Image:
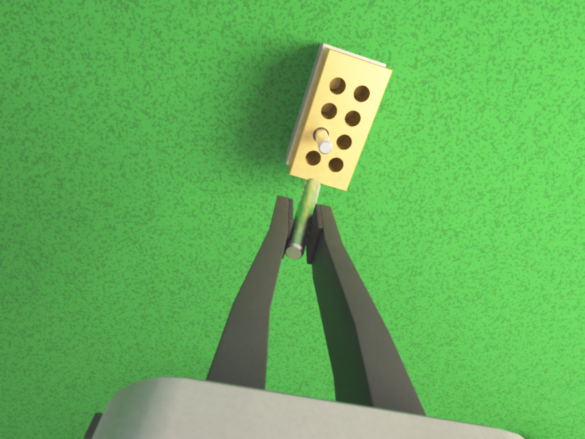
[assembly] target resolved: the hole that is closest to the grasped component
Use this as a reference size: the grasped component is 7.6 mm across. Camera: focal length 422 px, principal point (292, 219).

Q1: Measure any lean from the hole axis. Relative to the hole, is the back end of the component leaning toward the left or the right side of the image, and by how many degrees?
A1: Toward the left side, 12 degrees

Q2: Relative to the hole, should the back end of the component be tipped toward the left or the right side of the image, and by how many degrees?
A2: Toward the right side, 12 degrees

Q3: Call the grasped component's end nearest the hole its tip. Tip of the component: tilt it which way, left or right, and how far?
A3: 12° to the left

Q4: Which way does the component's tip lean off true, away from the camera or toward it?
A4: Toward

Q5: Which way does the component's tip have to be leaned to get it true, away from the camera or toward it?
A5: Away

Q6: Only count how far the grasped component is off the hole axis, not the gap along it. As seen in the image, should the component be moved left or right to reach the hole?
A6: Right

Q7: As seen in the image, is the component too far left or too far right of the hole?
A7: Too far left

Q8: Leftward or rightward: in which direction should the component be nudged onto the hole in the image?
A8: Rightward

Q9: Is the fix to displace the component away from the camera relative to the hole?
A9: Yes

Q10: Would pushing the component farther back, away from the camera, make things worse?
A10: No

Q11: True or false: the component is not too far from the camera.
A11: True
